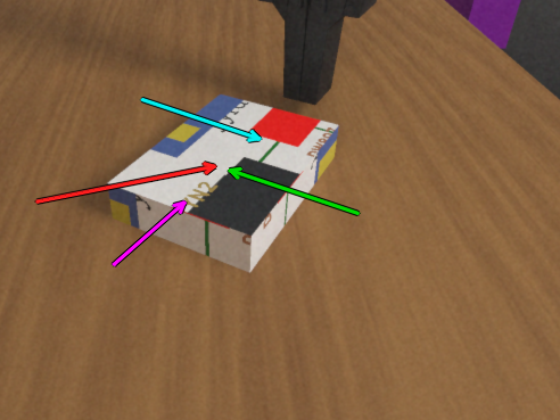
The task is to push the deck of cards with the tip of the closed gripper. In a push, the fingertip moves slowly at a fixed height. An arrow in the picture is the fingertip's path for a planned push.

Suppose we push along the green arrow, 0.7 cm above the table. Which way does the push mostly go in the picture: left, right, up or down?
left

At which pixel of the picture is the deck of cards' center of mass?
(232, 168)

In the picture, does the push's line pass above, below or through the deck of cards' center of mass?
Through it

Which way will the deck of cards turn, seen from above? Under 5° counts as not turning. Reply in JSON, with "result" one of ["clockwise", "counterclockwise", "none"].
{"result": "none"}
